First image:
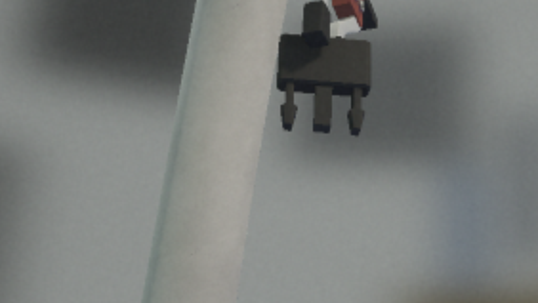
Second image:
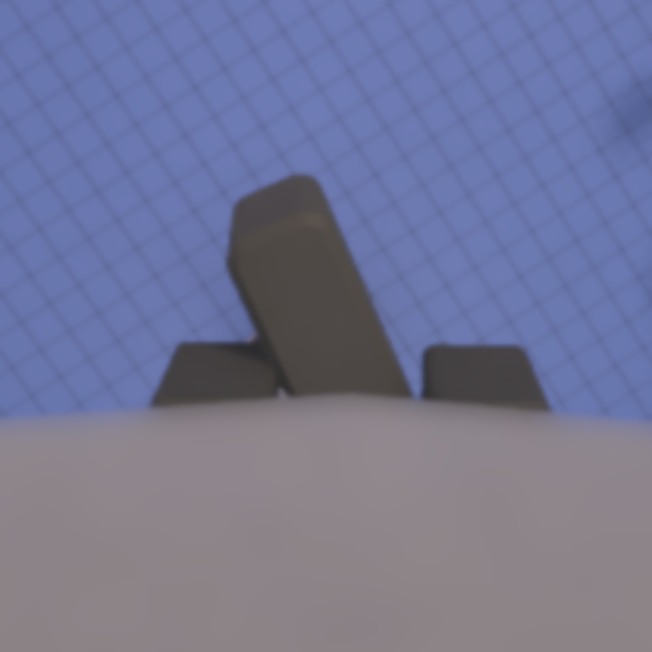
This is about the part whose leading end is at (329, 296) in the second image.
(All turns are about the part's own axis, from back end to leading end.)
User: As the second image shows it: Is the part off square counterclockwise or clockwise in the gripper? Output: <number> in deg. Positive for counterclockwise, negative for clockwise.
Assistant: 24.0
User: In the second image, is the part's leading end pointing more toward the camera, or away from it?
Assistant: Away
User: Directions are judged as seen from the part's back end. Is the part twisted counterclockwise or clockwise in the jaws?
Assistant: Counterclockwise
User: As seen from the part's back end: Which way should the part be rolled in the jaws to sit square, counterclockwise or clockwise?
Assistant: Clockwise
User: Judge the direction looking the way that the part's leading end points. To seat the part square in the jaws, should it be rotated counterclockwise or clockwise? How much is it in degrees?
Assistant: Clockwise, 24.0°
